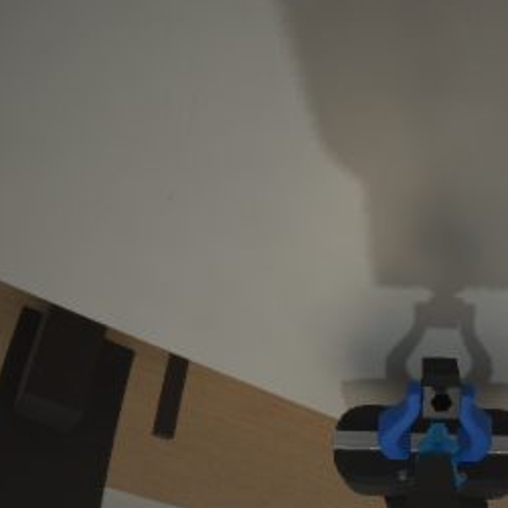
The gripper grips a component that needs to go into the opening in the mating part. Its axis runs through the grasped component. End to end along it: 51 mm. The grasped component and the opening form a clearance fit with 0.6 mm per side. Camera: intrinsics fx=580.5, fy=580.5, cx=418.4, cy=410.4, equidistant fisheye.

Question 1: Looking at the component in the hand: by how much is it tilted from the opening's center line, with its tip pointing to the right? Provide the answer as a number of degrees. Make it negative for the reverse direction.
3
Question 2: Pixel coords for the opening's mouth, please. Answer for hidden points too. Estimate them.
x=441, y=402
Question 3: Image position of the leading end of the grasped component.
x=437, y=431
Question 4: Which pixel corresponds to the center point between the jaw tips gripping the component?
x=433, y=486
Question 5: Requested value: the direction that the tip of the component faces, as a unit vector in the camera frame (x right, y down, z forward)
[0.04, -0.41, 0.91]
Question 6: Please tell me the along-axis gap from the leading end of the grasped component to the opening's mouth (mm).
23.3
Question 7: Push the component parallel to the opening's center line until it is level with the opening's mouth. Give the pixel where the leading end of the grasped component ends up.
x=436, y=405
